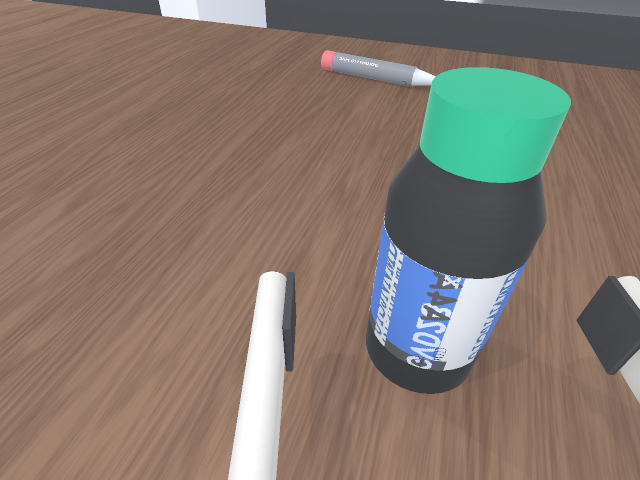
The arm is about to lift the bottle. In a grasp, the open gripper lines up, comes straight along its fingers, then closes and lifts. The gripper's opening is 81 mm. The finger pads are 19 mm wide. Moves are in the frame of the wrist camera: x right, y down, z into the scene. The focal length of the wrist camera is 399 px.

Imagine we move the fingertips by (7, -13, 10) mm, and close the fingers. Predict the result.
It's held firmly, and lifts cleanly.

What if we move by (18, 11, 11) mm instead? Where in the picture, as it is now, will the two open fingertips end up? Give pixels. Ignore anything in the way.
(356, 326) and (623, 329)

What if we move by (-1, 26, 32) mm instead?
(299, 356) and (527, 359)

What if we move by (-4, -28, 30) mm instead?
(289, 202) and (520, 205)

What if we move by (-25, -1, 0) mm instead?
(205, 292) and (500, 296)
